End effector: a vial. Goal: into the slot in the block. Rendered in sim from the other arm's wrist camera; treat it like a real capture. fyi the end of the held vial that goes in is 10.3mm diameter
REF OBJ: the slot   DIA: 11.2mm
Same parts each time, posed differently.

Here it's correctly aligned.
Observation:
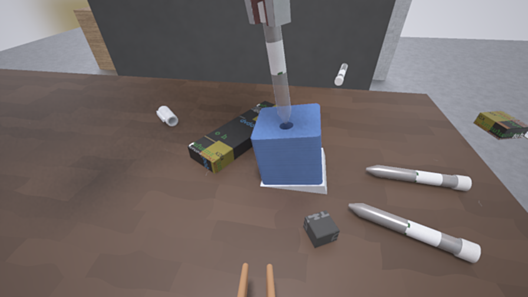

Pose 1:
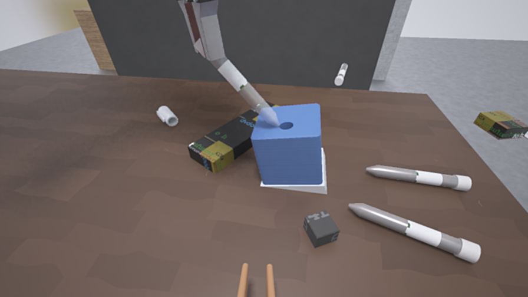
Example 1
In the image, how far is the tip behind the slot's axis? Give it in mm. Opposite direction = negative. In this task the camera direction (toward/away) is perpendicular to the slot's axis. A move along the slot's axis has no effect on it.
0

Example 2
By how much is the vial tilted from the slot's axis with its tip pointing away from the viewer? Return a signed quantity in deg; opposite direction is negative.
-11.6

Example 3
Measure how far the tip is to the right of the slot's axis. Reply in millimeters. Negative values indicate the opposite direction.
-6

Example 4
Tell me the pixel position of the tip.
x=278, y=125

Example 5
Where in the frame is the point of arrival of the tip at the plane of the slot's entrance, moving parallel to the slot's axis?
x=278, y=126

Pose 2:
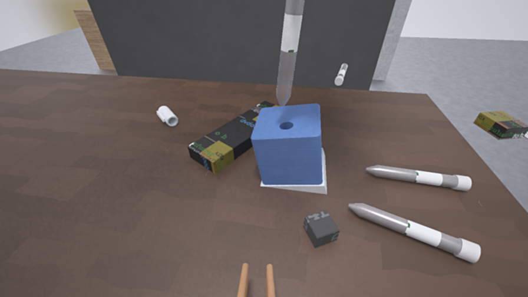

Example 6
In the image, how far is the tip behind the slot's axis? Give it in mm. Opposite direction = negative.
0

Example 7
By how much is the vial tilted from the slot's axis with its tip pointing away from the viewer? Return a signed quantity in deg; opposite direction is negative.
0.3

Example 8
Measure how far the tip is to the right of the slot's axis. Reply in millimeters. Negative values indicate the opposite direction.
-1

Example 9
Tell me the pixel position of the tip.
x=281, y=107

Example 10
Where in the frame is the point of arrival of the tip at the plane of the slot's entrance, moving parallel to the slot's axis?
x=284, y=125

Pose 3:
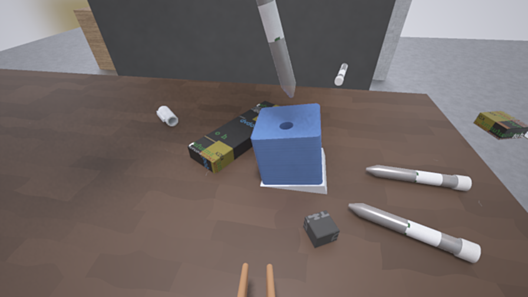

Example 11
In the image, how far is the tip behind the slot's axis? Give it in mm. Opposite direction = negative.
0

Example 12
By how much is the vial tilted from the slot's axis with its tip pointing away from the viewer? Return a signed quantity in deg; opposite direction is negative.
-1.9

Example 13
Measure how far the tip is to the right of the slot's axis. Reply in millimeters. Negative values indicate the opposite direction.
7

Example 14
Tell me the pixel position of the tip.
x=291, y=96

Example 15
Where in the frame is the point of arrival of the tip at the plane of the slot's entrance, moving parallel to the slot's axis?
x=294, y=124

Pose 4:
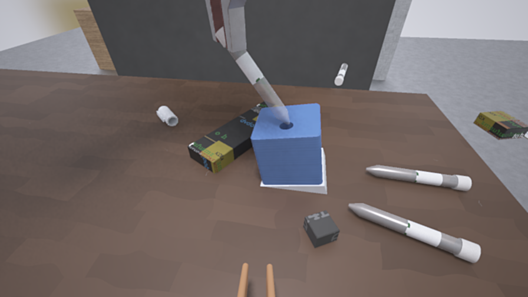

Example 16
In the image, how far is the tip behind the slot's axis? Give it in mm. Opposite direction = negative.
1

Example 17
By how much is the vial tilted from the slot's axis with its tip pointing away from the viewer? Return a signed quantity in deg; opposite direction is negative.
-14.2

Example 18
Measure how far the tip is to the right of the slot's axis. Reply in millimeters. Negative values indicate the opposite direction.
2

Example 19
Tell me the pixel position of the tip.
x=288, y=123

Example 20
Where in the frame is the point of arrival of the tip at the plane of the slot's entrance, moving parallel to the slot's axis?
x=288, y=124

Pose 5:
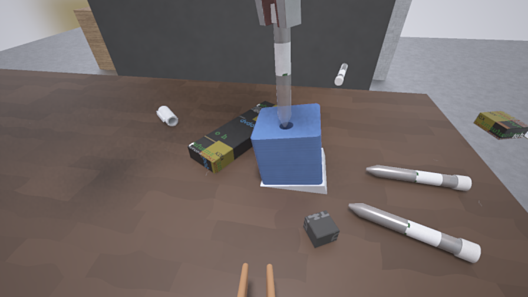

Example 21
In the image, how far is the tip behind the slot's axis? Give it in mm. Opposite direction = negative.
-1

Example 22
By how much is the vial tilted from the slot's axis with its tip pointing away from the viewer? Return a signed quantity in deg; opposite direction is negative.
-4.6

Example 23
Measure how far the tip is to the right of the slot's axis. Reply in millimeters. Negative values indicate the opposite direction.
-1

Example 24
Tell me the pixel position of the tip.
x=284, y=126

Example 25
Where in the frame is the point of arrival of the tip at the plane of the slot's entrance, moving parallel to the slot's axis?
x=284, y=126

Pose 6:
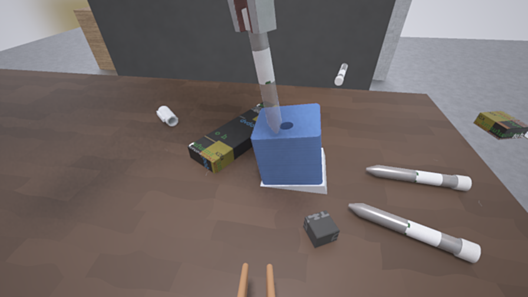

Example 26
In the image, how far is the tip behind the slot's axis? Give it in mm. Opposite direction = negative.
-11

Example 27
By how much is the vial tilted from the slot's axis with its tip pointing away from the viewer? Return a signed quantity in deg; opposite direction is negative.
0.0

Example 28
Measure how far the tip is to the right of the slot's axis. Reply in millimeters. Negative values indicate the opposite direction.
-8

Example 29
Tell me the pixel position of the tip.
x=276, y=132

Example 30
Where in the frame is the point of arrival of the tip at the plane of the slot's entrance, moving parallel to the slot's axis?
x=277, y=135

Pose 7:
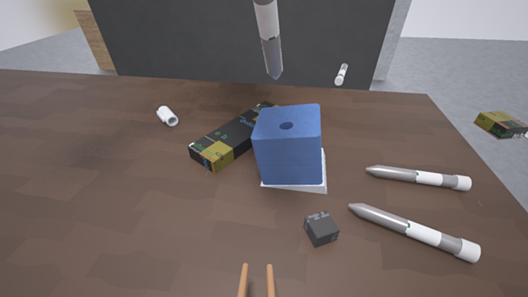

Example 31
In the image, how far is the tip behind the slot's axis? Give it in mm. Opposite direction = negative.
-1

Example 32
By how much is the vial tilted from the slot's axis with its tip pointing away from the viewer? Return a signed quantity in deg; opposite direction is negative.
34.0

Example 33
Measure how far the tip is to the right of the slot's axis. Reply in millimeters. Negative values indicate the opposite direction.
-2

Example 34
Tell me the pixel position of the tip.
x=276, y=78

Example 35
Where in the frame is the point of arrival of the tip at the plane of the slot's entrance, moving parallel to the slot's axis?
x=283, y=126
